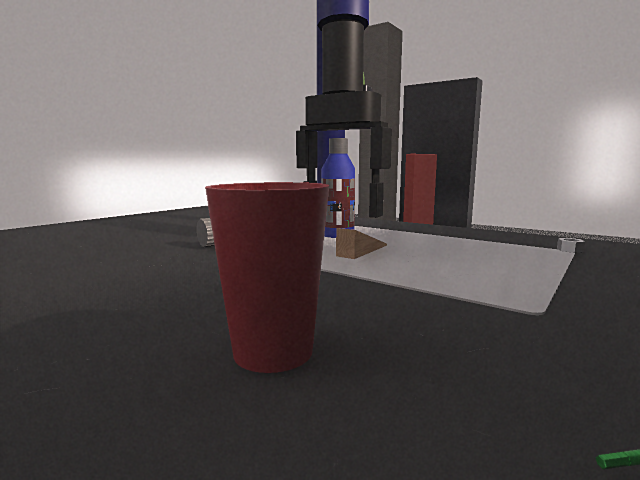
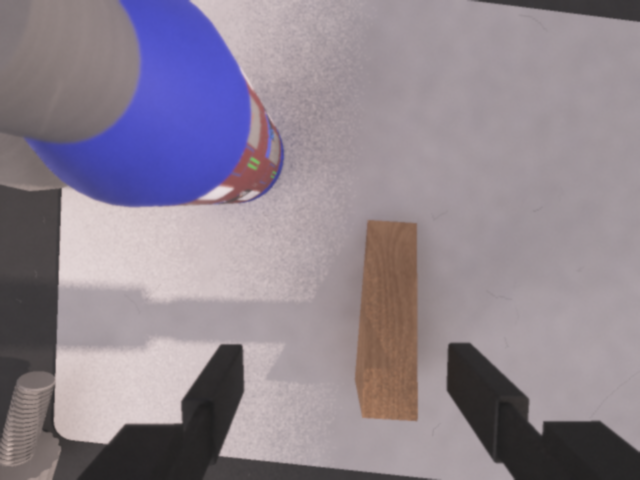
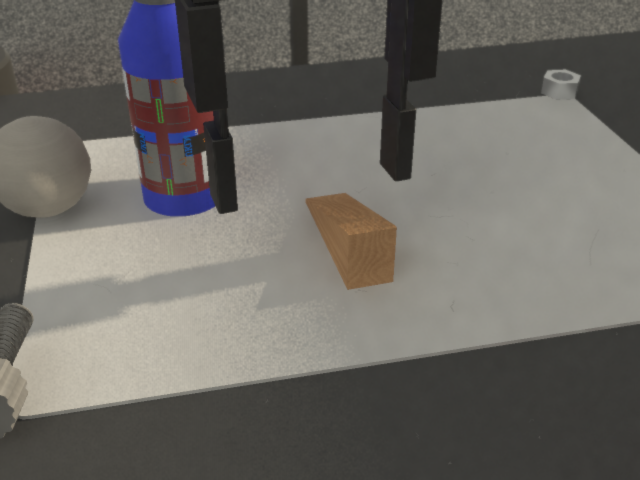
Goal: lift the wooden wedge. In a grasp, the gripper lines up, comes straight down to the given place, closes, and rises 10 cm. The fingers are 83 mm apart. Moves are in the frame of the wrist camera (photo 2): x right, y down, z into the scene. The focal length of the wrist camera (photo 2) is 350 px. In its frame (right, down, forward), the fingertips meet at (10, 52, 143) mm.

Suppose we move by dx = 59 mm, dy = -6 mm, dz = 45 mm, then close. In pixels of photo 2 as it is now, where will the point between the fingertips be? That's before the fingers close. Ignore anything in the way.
(448, 327)

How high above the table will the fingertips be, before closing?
3 mm

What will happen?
A finger hits the wooden wedge on the way in.

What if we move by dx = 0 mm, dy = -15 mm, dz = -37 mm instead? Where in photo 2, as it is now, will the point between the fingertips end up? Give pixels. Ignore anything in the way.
(354, 362)

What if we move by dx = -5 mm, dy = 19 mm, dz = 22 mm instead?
(330, 392)
